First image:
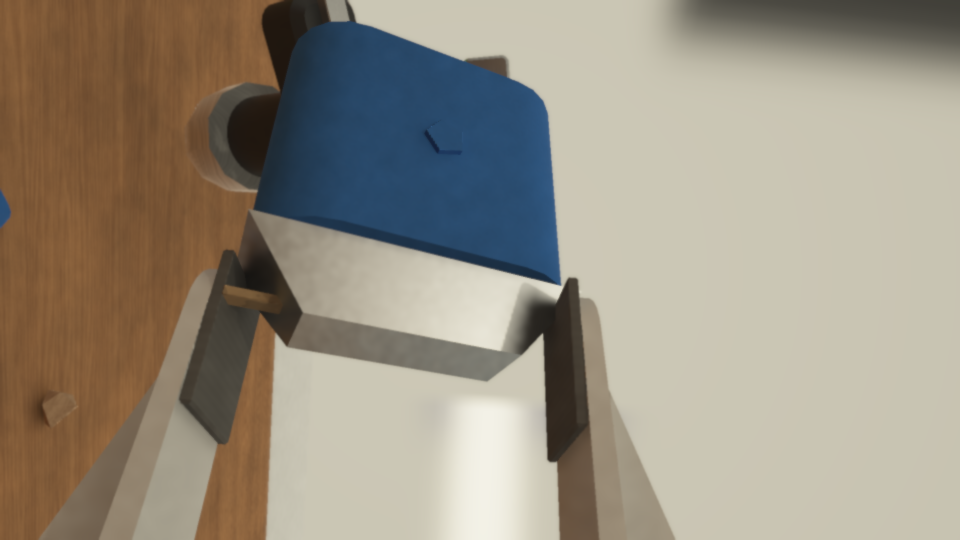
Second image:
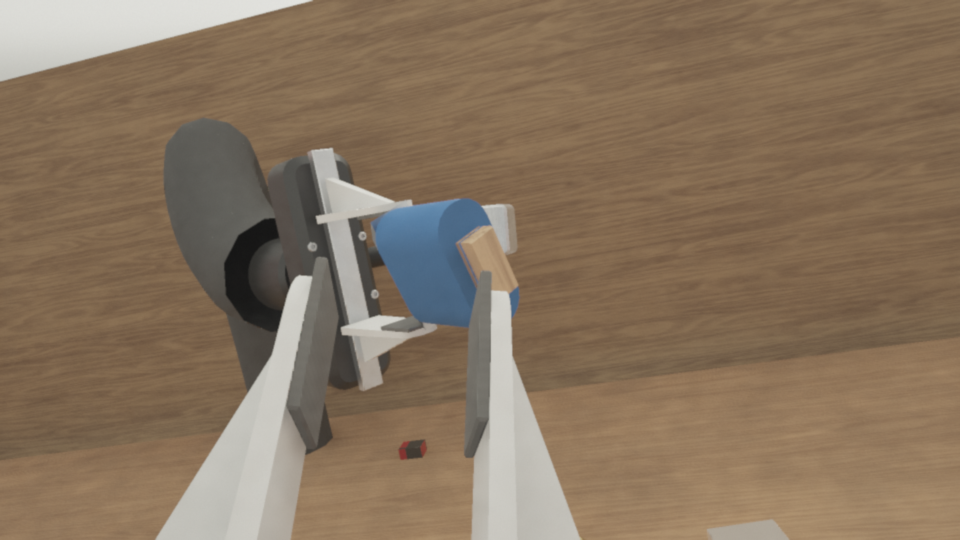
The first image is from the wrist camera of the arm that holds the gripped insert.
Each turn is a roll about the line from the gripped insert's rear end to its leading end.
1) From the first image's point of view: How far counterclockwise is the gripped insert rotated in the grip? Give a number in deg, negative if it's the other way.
-19
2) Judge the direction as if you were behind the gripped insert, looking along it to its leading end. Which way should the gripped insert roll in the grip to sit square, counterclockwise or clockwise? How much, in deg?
19° counterclockwise
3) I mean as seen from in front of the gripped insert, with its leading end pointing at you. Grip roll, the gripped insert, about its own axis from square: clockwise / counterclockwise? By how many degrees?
19° counterclockwise
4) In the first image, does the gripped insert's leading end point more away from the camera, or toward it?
Away
